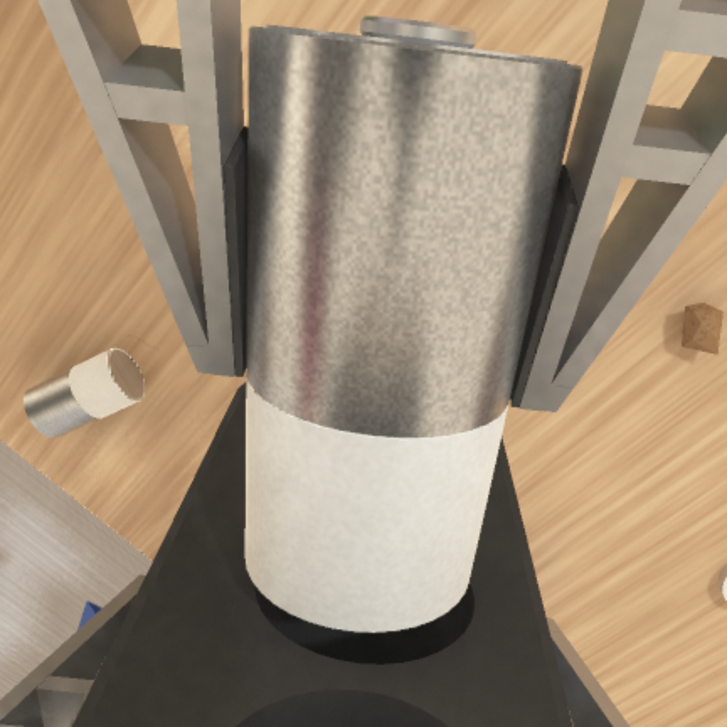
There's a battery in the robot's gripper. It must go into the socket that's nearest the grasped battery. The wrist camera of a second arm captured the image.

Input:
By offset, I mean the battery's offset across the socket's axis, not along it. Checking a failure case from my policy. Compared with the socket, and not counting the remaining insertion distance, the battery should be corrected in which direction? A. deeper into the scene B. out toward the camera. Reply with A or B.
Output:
A
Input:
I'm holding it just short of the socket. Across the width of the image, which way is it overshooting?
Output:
To the left.
